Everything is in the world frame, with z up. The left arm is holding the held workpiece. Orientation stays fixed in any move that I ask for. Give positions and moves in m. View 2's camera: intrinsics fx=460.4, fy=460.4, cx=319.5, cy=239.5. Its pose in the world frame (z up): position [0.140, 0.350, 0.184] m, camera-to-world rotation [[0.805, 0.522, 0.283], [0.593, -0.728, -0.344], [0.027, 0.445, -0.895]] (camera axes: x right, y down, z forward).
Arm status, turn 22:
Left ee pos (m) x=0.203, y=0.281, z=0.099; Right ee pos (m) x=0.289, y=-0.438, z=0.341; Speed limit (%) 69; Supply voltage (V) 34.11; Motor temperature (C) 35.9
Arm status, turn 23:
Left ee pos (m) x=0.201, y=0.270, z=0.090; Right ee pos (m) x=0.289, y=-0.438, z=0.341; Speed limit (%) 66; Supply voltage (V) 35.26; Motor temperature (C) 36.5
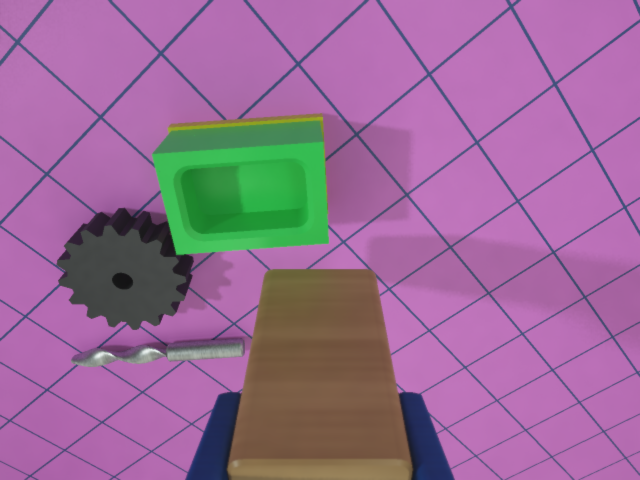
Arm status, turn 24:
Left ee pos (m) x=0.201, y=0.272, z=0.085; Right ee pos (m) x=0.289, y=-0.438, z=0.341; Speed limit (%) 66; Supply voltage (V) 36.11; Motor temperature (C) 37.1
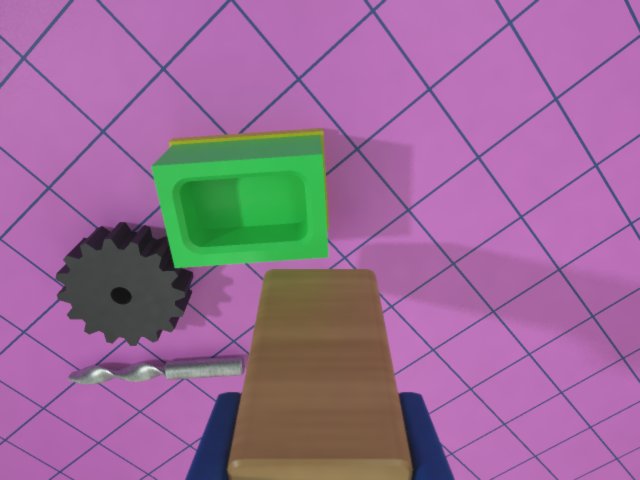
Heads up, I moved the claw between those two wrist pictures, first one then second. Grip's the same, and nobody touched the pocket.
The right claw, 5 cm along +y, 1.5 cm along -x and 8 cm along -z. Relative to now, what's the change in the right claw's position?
x=-0.015, y=0.050, z=-0.080
